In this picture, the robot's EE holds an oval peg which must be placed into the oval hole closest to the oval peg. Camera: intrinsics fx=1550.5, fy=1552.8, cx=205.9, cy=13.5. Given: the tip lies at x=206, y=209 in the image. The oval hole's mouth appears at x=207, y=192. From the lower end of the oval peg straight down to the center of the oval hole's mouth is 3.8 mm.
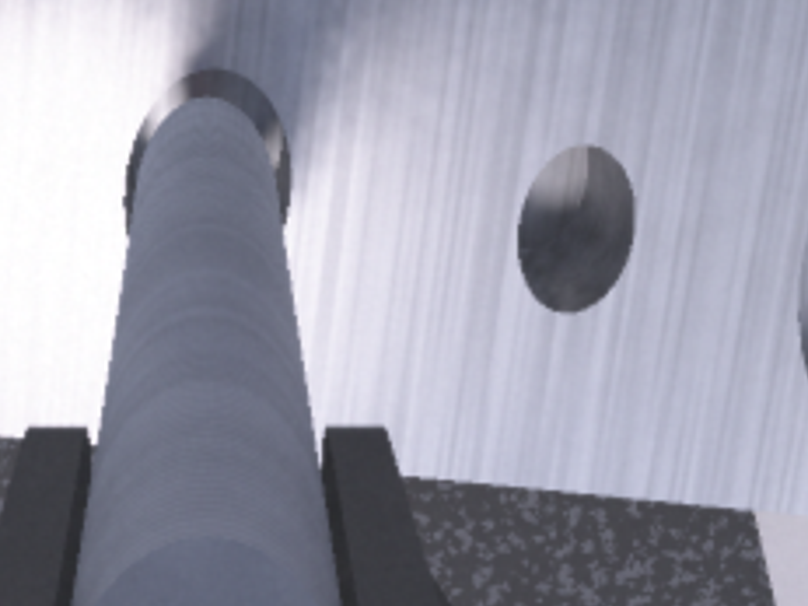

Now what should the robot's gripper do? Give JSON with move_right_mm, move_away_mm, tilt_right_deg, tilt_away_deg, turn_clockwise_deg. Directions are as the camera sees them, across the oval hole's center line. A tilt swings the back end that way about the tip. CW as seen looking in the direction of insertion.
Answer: {"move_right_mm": 0.1, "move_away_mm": -0.5, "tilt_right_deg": 0, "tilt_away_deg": 0, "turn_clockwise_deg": 6}

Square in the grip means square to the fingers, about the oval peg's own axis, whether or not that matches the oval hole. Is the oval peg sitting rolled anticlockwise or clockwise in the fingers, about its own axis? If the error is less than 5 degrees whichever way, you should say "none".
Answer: none
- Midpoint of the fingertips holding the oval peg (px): x=206, y=478
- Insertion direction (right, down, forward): [0.00, -0.18, 0.98]
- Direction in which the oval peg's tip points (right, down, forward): [0.00, -0.18, 0.98]
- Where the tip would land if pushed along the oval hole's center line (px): x=206, y=197
